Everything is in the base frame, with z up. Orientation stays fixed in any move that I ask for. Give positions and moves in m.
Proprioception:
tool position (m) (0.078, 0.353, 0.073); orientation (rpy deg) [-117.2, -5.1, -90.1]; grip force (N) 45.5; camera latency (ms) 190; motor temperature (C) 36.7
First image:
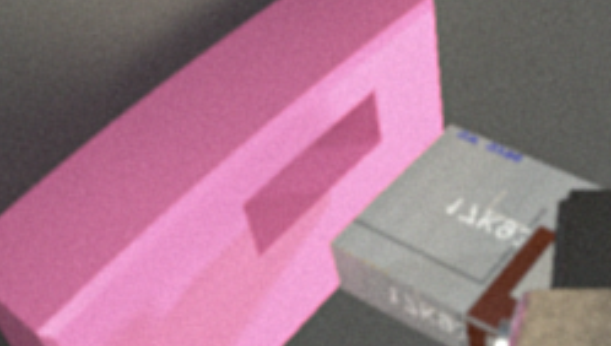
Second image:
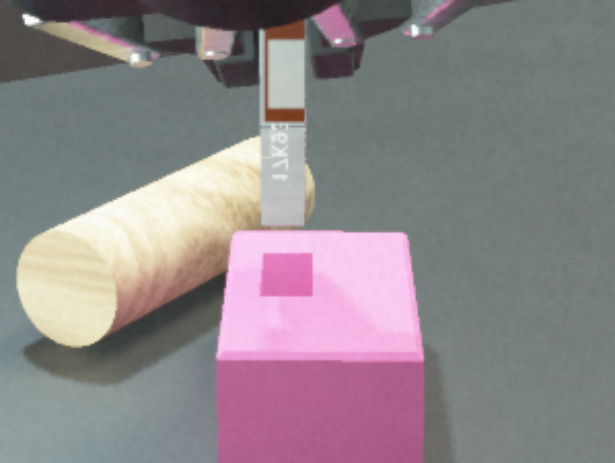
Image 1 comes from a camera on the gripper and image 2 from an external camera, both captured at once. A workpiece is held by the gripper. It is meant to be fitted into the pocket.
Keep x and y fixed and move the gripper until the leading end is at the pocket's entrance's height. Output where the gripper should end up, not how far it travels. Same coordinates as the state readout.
(0.078, 0.353, 0.058)
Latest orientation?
[-117.2, -5.1, -90.1]
